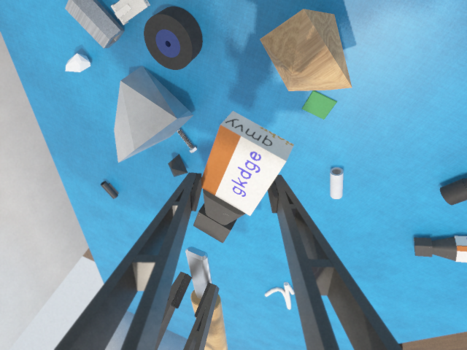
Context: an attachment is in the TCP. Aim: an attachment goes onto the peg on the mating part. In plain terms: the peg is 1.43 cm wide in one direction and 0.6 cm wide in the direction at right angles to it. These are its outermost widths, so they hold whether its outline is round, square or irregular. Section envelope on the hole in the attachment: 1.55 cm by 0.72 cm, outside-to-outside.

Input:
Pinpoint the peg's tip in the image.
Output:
(196, 251)
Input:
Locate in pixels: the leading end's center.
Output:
(212, 227)
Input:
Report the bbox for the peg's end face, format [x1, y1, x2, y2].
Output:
[187, 247, 204, 256]
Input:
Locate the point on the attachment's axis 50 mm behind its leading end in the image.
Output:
(241, 167)
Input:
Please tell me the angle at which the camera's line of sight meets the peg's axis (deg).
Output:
39°
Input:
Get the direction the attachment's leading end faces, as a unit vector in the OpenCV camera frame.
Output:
[-0.30, 0.63, 0.72]
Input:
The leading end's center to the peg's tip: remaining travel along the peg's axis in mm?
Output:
16.6 mm
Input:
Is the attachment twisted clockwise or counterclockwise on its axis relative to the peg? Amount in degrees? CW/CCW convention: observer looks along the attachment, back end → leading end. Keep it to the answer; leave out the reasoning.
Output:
counterclockwise, 4°
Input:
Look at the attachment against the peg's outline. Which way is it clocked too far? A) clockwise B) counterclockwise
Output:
B
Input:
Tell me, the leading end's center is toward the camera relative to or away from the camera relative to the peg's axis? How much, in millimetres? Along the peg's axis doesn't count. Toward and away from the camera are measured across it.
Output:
away, 0.4 mm
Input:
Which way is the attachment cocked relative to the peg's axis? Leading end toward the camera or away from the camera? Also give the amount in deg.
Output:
away, 16°
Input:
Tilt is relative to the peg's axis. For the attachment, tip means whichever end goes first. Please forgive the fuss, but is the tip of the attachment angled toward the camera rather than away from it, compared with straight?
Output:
No
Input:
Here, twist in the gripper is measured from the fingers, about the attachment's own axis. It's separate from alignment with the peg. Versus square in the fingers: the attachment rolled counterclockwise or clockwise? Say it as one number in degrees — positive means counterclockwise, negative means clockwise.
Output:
-23
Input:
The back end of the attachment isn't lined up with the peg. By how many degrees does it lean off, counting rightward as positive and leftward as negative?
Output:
+17°
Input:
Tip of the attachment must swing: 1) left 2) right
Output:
2
